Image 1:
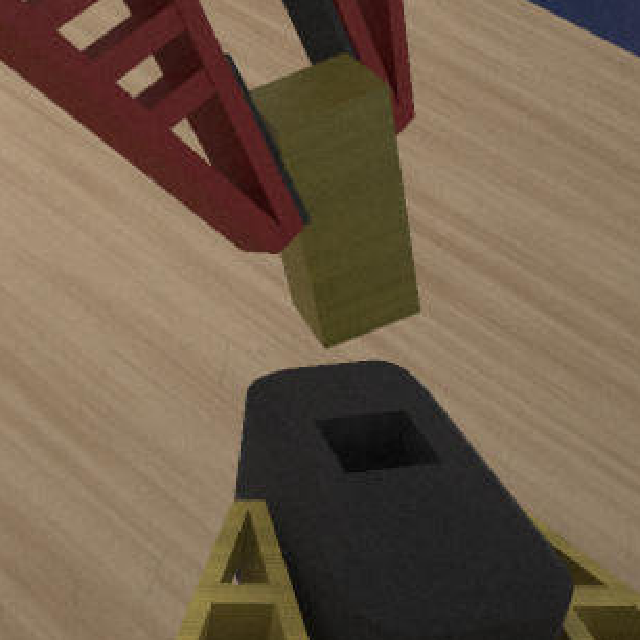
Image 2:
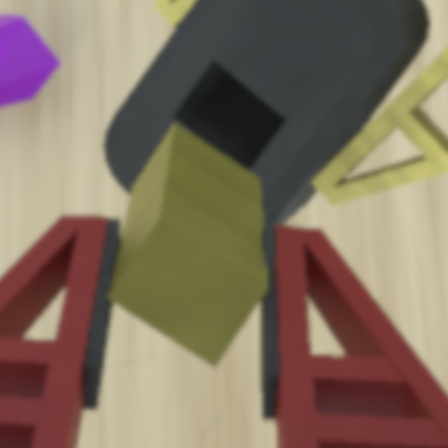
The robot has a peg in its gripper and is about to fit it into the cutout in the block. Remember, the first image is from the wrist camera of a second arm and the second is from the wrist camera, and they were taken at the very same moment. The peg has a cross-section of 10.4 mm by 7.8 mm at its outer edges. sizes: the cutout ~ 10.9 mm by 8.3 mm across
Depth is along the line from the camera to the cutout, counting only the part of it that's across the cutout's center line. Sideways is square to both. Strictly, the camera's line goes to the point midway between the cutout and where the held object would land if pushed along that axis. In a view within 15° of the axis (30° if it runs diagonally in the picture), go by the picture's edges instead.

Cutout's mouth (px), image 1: (376, 440)
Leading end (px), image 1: (354, 307)
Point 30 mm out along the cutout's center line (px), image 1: (423, 201)
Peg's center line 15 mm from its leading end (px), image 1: (332, 194)
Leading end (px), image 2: (196, 182)
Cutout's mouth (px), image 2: (228, 118)
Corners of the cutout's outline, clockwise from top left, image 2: (213, 59), (286, 119), (244, 177), (172, 116)
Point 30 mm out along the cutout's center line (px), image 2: (134, 160)
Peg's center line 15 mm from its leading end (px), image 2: (192, 237)
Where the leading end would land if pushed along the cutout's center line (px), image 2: (241, 156)
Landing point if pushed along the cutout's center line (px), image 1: (334, 428)
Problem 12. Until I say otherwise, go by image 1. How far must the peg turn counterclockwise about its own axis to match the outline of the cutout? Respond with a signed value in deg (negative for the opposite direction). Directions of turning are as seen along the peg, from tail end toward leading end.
-2
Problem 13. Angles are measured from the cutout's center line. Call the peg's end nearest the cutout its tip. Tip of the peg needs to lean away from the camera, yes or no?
No
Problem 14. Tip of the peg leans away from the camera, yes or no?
Yes
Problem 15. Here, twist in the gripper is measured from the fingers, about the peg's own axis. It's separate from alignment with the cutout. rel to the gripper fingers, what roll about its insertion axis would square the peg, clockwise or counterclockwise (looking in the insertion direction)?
counterclockwise
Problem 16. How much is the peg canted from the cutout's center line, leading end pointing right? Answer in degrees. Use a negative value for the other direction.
14
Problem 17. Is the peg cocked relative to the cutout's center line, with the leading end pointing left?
No
